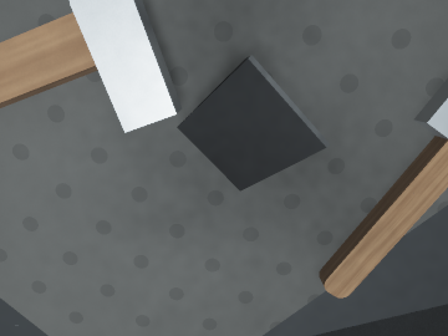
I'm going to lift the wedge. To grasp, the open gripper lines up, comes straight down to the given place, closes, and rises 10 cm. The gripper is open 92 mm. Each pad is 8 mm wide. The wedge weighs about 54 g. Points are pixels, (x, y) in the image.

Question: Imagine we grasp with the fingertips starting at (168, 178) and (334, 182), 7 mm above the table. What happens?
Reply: It slips out of the fingers as they lift.
